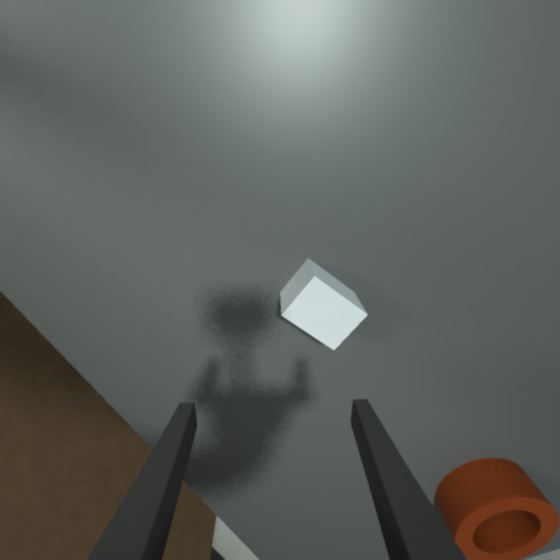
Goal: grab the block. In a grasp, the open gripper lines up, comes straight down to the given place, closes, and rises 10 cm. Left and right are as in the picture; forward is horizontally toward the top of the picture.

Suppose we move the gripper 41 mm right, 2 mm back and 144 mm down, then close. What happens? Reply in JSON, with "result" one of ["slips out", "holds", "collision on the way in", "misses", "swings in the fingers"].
{"result": "holds"}
